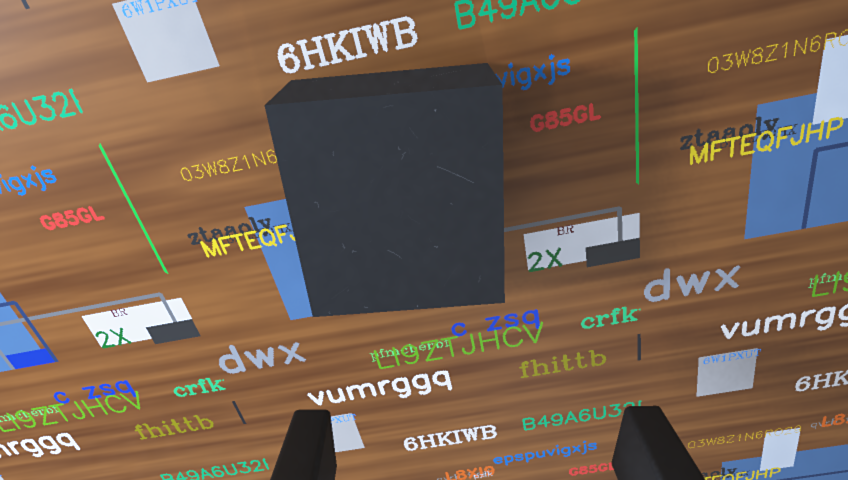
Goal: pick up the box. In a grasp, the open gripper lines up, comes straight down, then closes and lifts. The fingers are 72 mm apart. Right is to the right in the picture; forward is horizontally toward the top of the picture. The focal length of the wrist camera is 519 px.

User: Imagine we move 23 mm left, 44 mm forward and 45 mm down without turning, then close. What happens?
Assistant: It's held firmly, and lifts cleanly.
